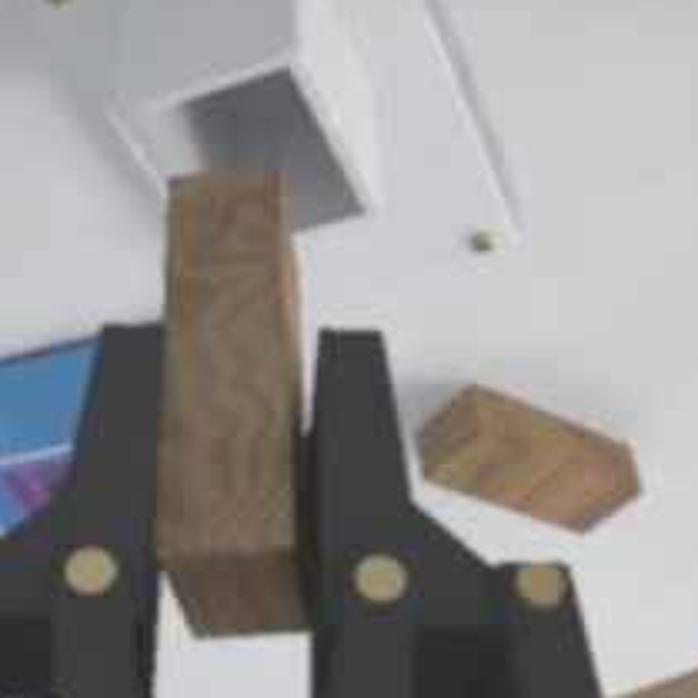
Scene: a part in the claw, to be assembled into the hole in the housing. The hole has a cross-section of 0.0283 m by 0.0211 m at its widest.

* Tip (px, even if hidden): (236, 224)

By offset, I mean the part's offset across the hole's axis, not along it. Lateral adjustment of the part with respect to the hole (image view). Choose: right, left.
Right

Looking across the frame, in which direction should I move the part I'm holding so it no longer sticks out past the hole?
To the right.

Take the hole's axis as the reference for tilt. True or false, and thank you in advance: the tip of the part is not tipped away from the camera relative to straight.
True

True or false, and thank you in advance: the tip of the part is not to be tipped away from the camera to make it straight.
False

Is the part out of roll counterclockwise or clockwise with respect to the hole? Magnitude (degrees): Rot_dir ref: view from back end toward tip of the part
Clockwise, 15°

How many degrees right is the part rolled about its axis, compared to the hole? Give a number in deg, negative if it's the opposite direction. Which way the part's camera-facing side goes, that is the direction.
15
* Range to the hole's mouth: 16.6 cm
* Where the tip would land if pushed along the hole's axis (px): (237, 169)

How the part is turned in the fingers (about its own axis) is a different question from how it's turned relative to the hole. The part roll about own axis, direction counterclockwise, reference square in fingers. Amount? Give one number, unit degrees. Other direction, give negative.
9
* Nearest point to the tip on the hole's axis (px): (255, 222)
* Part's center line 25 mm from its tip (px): (237, 384)
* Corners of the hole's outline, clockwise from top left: (135, 117), (288, 65), (366, 213), (227, 254)
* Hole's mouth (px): (255, 166)
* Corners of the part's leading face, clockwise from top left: (172, 176), (275, 164), (294, 269), (200, 279)
